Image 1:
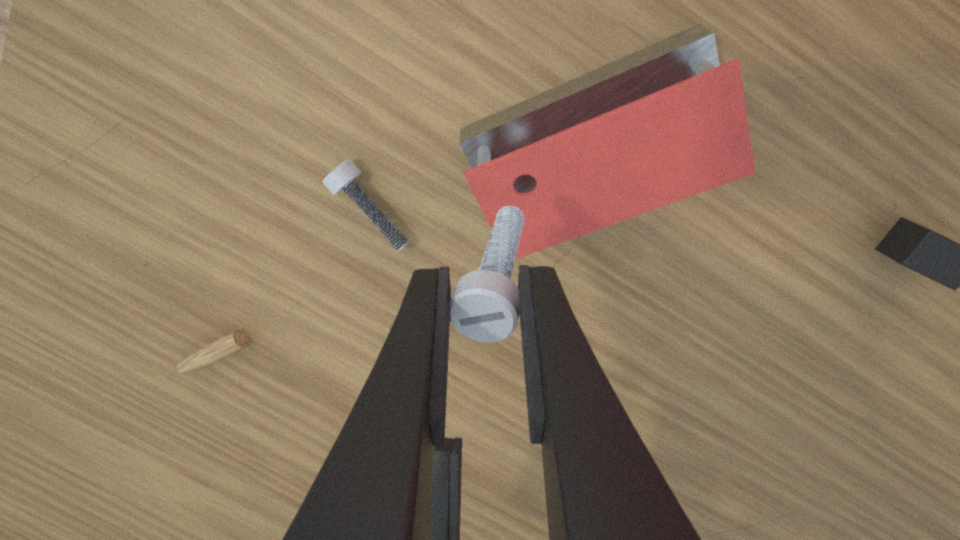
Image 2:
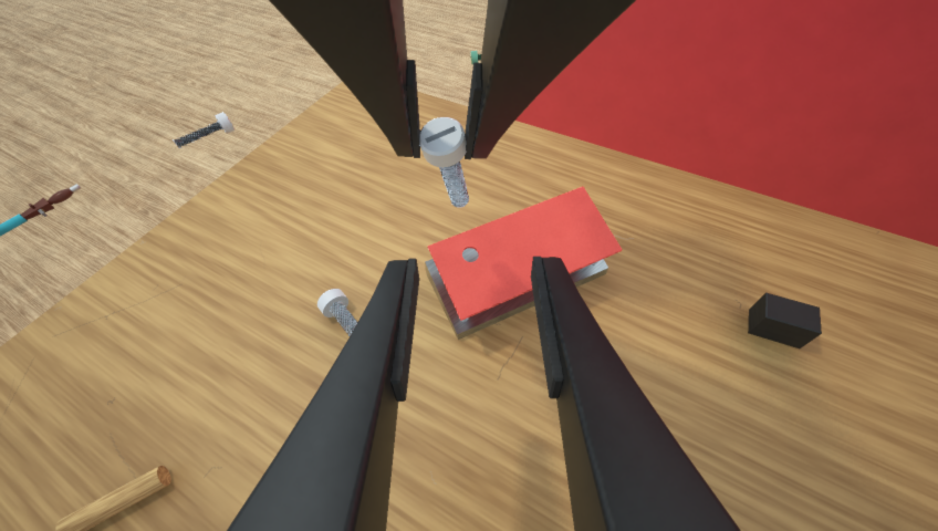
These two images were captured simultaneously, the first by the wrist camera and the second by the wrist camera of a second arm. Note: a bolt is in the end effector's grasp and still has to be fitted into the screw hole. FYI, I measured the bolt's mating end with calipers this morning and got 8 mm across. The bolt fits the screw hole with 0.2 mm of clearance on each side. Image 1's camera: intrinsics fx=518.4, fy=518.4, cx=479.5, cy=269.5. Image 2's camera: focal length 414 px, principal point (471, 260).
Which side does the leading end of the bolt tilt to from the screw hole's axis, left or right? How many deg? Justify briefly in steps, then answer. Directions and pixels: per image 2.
Leading end at (460, 199)
30 mm back along its center line: (447, 157)
If it were straight, that would be at (464, 157)
The difference has a component of 16.7 px left
At about 2.85 px/mm, that's 16.7 / 2.85 = 5.9 mm
Its rear end leans asin(5.9 / 30) = 11° that way, so its leading end points right
Answer: Right, 11 degrees
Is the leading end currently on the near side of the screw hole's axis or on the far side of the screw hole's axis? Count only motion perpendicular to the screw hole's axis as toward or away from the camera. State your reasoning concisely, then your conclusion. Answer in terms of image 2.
Image 2: leading end at (460, 199), screw hole at (470, 254)
Image 1: leading end at (510, 217), screw hole at (525, 185)
Let g be the gap along the axis, d the offset away from image 2's camera, and s the offset to the right in image 2
s ≈ -8.3 mm
In image 2 it looks 21.5 mm out along the axis: 0.38 g + 0.92 d + 0.05 s = 21.5
In image 1 it looks 8.1 mm out along the axis: 0.47 g - 0.84 d + 0.28 s = 8.1
Solving: g = 37.3 mm, d = 8.4 mm
Answer: Far side
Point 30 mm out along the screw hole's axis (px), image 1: (532, 232)
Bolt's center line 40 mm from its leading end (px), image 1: (483, 311)
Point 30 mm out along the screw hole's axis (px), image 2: (475, 228)
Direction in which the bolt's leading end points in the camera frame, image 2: [0.12, 0.36, 0.93]
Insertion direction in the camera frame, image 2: [-0.08, 0.36, 0.93]
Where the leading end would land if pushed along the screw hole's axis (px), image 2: (456, 236)
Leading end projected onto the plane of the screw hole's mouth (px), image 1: (505, 159)
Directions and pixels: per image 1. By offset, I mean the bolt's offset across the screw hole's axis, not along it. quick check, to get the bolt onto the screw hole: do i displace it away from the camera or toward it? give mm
away from the camera, 10.6 mm
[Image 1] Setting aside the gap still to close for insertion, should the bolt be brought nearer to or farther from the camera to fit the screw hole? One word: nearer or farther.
farther
